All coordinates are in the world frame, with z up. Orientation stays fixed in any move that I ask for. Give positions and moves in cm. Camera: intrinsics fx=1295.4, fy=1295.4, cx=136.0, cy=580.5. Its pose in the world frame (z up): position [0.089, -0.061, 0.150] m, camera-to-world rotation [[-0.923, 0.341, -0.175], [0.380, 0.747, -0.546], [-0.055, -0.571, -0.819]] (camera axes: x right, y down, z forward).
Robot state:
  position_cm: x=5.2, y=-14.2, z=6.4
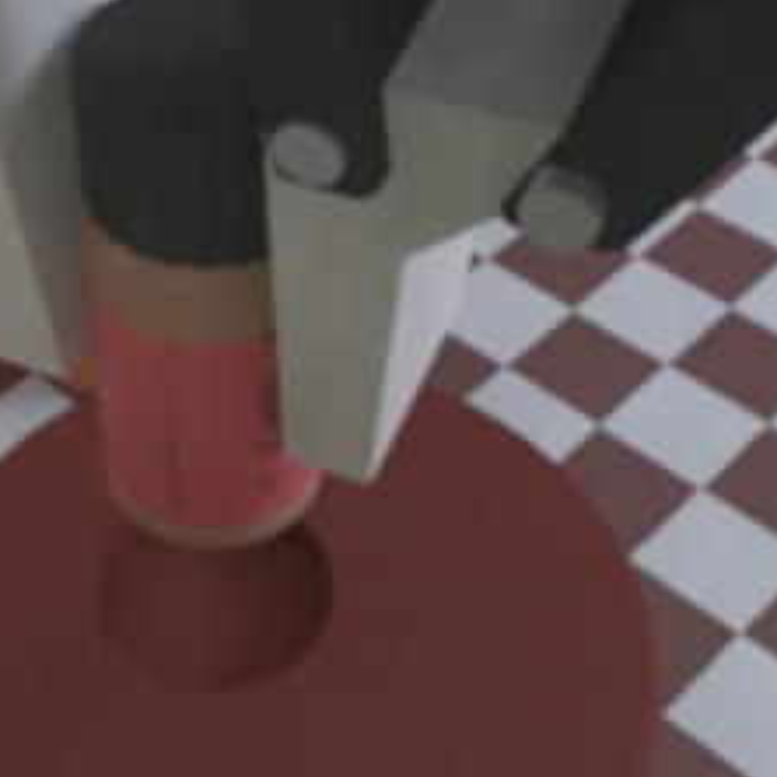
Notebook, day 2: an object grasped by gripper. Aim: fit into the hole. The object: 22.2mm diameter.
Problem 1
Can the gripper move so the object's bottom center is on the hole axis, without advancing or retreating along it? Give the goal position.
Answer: x=5.2, y=-14.3, z=6.4

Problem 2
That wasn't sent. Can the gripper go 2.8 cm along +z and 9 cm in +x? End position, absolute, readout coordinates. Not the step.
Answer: x=14.2, y=-14.2, z=9.2
